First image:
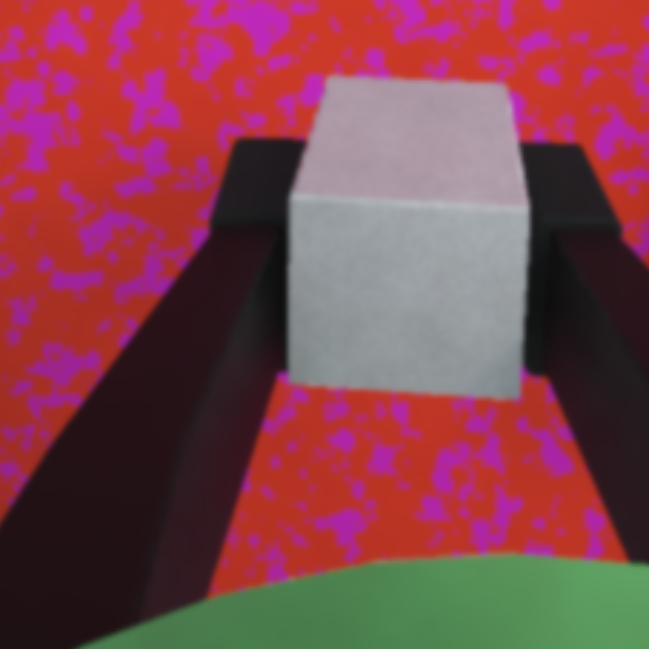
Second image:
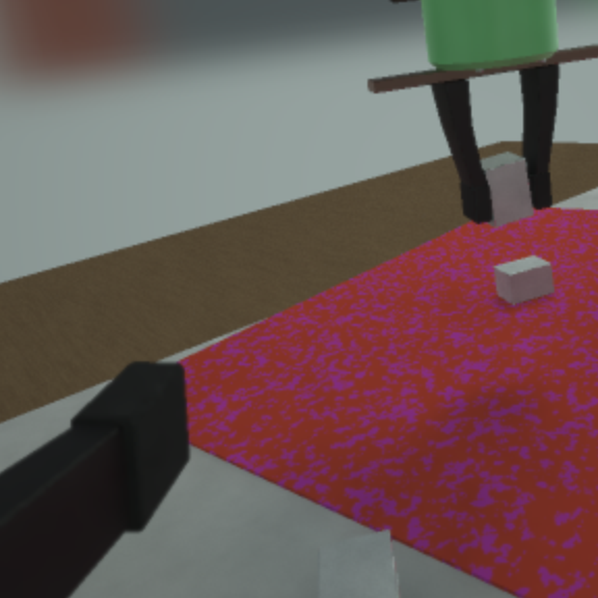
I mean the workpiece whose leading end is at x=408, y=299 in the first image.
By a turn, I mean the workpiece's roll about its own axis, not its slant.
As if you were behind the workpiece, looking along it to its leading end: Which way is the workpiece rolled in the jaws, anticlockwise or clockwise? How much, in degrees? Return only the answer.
4° clockwise
